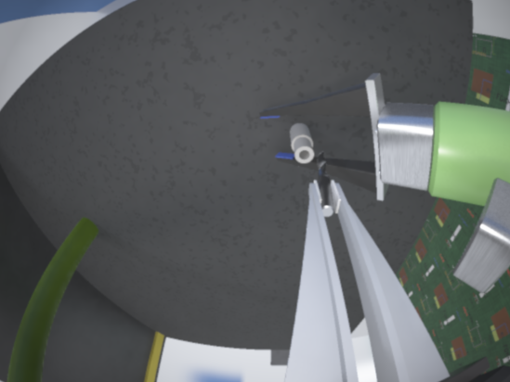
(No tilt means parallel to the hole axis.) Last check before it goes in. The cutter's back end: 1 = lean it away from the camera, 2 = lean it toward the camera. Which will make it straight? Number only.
1
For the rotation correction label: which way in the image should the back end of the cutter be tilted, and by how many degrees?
Right, 6°
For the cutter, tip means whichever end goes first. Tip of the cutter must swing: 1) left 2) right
1
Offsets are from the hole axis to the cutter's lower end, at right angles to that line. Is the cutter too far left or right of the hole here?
right
